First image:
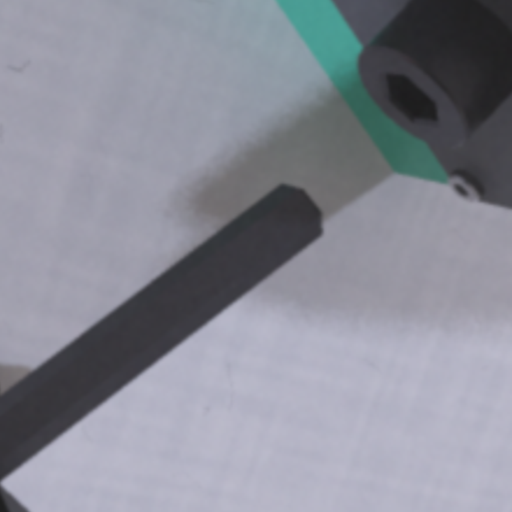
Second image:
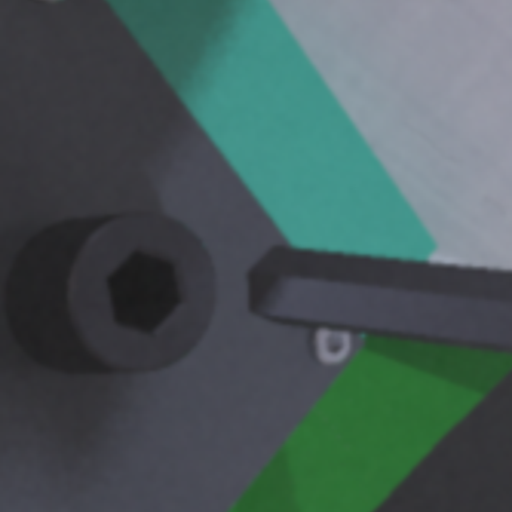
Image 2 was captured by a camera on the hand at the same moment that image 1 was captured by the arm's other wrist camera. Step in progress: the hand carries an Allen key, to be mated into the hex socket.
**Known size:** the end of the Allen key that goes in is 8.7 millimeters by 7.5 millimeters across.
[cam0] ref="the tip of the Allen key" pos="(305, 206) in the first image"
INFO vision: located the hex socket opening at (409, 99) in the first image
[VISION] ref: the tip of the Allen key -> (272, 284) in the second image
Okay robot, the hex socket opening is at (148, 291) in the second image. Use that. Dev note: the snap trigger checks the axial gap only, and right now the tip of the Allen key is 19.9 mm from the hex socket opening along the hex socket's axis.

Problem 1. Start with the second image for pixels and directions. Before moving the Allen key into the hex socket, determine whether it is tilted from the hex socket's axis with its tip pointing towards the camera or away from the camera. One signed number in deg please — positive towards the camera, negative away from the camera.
6

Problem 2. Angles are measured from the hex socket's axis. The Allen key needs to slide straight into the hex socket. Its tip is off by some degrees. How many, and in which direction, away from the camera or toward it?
6 degrees, toward the camera.
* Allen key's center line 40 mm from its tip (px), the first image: (62, 390)
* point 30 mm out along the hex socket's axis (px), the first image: (251, 261)
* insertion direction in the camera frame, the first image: [0.70, -0.71, 0.06]
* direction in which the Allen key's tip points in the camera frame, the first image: [0.79, -0.59, 0.14]
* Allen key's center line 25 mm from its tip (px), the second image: (464, 306)
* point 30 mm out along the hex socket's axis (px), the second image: (339, 280)
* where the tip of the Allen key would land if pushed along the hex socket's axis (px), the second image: (148, 291)
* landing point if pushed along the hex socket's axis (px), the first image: (408, 99)
